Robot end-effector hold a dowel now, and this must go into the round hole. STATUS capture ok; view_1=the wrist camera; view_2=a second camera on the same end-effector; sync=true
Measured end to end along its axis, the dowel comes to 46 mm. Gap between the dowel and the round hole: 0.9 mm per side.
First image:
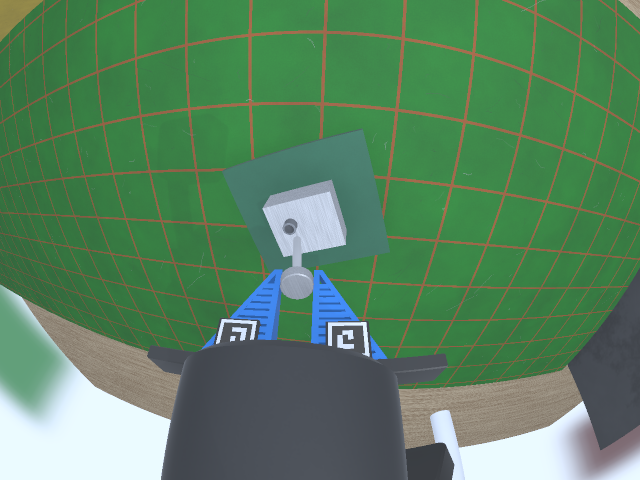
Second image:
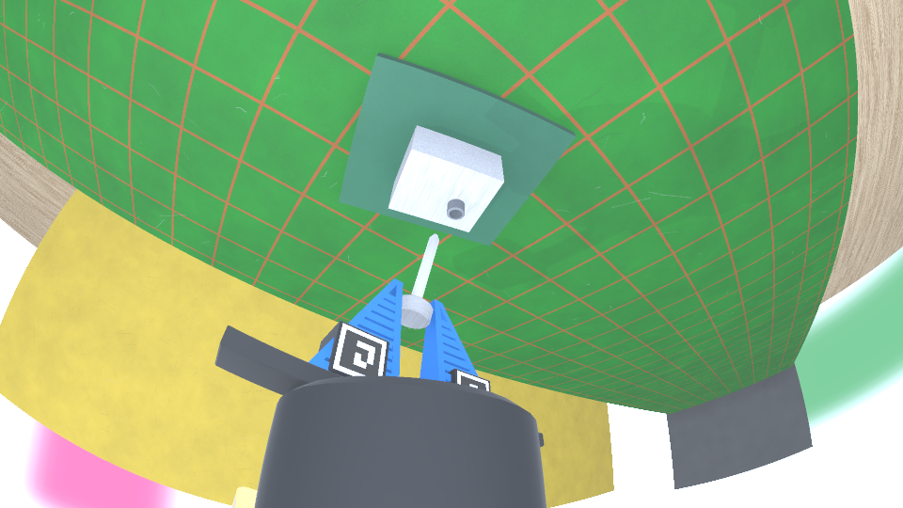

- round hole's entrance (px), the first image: [289, 229]
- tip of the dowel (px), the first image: [297, 237]
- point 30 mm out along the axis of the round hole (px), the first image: [279, 256]
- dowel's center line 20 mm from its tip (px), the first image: [297, 256]
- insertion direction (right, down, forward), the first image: [0.08, -0.54, 0.84]
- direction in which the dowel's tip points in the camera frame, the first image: [-0.08, -0.51, 0.86]
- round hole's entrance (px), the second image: [455, 214]
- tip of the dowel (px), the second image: [435, 235]
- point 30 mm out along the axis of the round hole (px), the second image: [453, 263]
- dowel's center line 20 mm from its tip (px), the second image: [425, 268]
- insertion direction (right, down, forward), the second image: [0.04, -0.79, 0.61]
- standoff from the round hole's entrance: 15.8 mm
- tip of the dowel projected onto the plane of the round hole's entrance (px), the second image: [437, 211]
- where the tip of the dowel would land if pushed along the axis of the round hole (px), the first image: [301, 224]
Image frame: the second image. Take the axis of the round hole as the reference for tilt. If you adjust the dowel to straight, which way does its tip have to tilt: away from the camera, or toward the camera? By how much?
Toward the camera, 3 degrees
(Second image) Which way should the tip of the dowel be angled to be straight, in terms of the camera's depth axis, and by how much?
Toward the camera, 3°
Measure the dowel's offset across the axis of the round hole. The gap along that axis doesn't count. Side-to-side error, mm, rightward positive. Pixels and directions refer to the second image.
-9.0 mm
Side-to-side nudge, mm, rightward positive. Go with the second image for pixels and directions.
9.0 mm
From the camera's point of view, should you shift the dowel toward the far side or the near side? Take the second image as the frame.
The far side
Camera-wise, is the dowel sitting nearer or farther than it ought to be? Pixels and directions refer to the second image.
nearer
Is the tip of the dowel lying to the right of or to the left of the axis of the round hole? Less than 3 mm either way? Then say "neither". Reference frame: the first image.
right
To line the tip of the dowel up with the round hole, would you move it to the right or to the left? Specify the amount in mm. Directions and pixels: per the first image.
6.3 mm left
